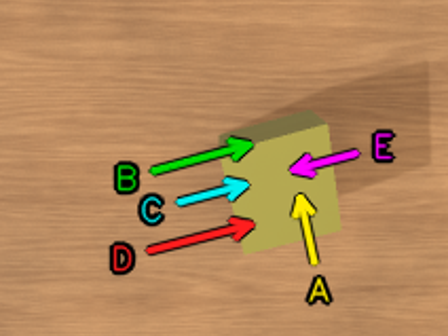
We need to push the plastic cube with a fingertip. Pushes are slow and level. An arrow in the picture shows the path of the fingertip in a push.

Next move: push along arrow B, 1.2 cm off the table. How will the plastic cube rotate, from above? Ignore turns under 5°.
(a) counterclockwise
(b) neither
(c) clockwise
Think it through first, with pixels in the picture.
The push goes from (153, 171) to (248, 144).
In the picture, it goes mostly right.
The center of mass is at (277, 180). Projected to the push's height, it's at (275, 175).
The push's line passes above the center of mass.
Pushing right, above the center of mass, turns it clockwise.
Answer: c
